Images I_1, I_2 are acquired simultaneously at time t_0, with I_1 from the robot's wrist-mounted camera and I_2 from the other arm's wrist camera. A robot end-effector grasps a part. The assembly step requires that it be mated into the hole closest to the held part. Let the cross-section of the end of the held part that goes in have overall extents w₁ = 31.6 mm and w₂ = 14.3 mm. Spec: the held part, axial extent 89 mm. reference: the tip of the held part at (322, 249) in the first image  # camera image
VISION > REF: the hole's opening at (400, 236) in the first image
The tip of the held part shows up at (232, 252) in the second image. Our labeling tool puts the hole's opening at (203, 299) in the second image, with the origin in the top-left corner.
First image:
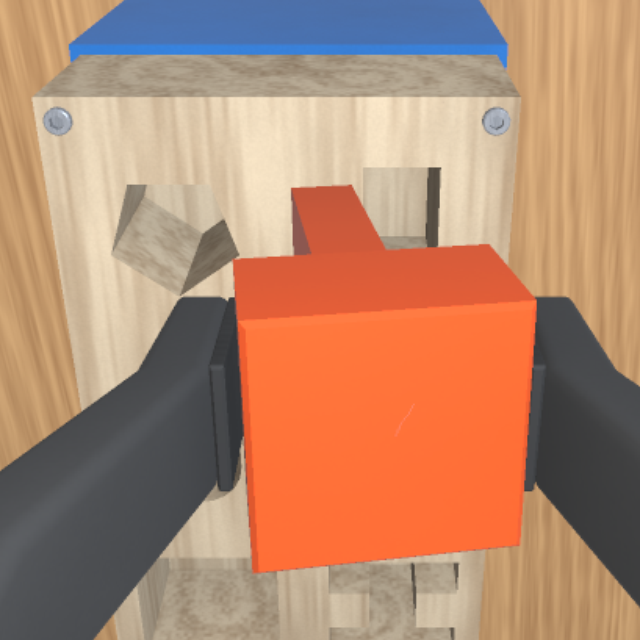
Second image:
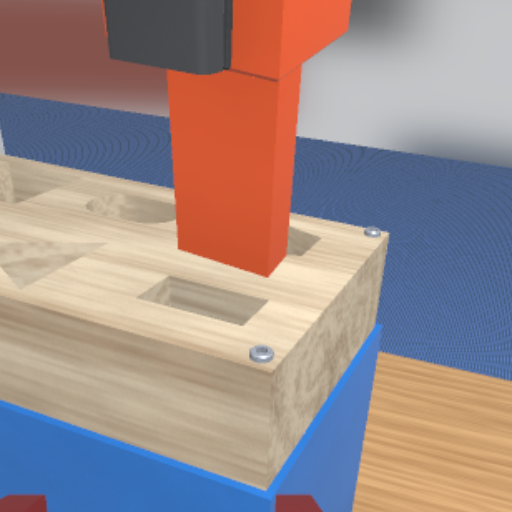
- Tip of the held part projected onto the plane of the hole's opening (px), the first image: (323, 235)
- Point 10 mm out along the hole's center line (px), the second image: (202, 268)
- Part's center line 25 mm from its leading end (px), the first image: (336, 288)
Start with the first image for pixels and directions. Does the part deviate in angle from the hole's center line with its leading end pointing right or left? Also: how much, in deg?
9 deg left
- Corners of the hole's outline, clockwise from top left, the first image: (363, 167), (440, 167), (435, 300), (363, 300)
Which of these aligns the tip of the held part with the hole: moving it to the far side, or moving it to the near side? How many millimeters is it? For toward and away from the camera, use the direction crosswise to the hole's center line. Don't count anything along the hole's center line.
0.3 mm to the far side
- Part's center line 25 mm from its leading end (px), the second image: (233, 178)
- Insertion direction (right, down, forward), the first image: [0.00, -0.45, 0.90]
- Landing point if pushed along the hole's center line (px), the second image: (232, 276)
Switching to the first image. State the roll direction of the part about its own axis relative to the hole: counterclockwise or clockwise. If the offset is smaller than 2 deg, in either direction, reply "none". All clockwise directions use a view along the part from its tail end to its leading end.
none
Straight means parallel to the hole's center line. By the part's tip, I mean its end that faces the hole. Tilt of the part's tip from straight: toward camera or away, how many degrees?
Away, 5°
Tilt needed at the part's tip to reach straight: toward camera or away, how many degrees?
Toward, 5°
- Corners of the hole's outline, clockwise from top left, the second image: (135, 297), (169, 275), (269, 300), (242, 326)
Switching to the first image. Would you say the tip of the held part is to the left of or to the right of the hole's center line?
Left
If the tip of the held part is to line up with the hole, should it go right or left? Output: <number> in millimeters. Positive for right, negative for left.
+19.0
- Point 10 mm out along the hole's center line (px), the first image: (402, 253)
